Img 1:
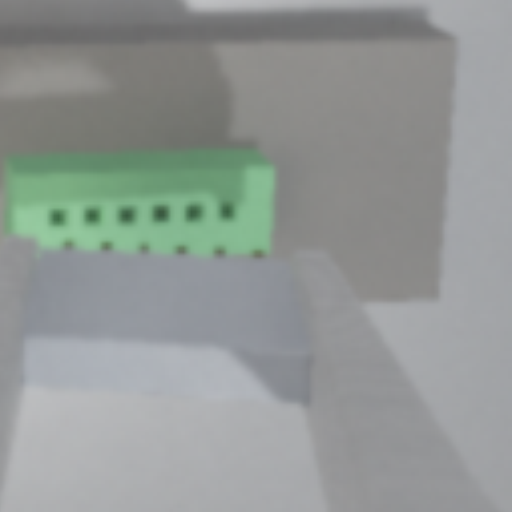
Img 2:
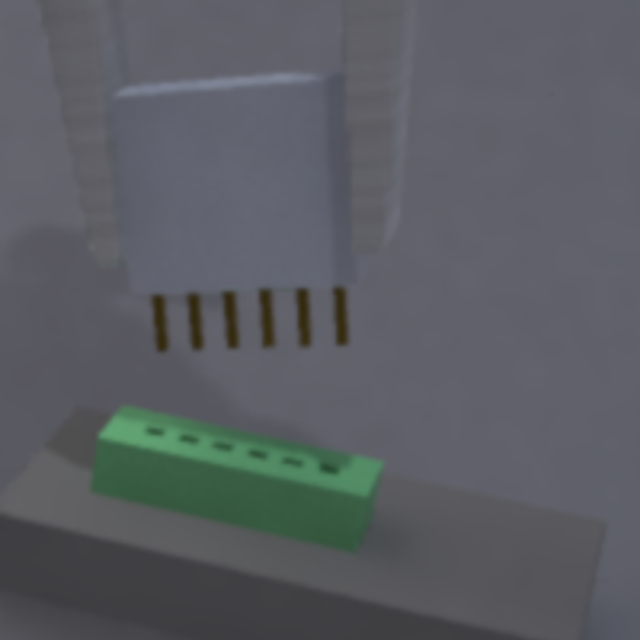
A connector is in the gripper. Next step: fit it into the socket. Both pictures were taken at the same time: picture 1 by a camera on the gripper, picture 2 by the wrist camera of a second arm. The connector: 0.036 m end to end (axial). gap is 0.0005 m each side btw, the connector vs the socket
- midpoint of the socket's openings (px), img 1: (144, 215)
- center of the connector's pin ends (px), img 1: (162, 250)
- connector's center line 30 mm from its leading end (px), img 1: (164, 345)
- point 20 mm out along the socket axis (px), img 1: (179, 270)
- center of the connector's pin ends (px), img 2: (251, 346)
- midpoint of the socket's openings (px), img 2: (240, 449)
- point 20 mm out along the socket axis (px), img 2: (263, 316)
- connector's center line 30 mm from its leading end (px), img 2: (236, 130)
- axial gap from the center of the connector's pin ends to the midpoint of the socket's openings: 15.1 mm
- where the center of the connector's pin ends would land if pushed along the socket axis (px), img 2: (234, 445)
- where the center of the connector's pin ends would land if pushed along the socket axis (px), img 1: (137, 210)

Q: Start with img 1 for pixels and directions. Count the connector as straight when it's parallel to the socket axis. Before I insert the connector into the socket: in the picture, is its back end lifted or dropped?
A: Lifted

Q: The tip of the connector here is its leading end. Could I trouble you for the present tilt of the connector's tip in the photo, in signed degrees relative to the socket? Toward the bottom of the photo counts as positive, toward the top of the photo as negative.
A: +2°

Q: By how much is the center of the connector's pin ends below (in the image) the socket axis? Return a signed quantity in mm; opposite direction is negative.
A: -0.8

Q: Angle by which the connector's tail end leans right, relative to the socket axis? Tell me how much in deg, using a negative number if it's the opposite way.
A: -14
